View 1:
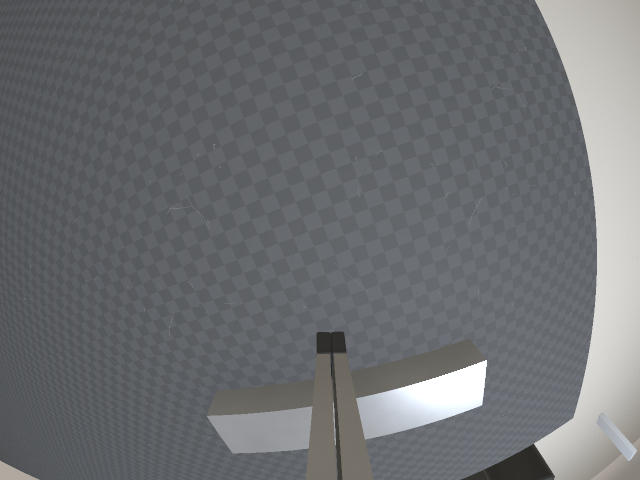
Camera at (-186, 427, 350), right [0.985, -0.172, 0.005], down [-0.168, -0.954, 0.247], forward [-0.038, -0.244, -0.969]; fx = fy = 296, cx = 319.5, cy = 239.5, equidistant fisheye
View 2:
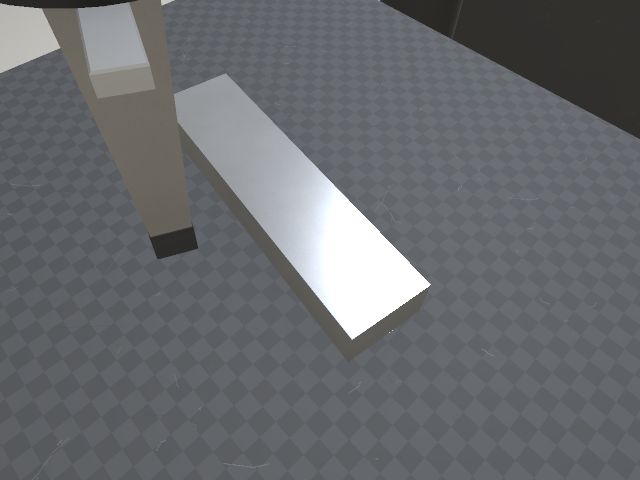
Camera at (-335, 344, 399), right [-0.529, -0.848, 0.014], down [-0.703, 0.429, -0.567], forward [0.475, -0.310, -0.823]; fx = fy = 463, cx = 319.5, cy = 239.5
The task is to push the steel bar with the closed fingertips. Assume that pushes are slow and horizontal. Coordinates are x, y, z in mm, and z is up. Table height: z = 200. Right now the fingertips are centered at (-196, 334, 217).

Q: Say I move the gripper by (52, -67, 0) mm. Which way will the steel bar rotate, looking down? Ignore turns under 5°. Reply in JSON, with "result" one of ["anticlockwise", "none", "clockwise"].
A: {"result": "clockwise"}
